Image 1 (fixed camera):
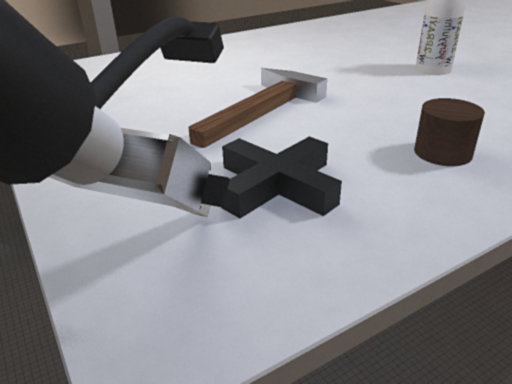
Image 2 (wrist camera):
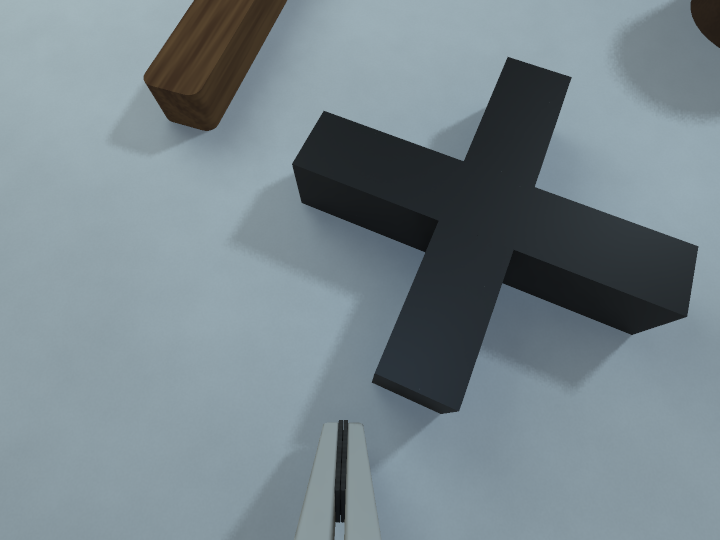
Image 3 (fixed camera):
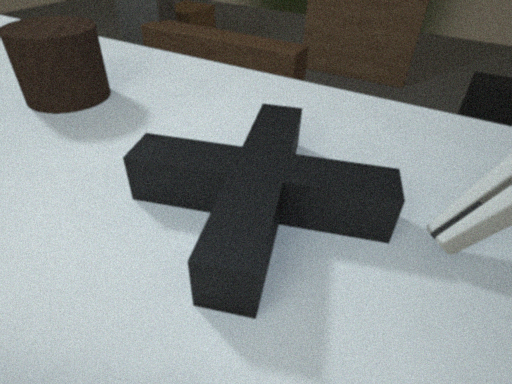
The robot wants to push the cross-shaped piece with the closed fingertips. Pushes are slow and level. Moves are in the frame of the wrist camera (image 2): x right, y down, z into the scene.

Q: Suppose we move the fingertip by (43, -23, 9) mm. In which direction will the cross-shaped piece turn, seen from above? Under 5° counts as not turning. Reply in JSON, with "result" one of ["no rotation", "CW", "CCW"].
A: {"result": "CCW"}

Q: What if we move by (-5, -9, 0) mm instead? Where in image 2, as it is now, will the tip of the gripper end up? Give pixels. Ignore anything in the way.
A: (328, 407)

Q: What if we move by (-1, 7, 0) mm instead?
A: (340, 455)
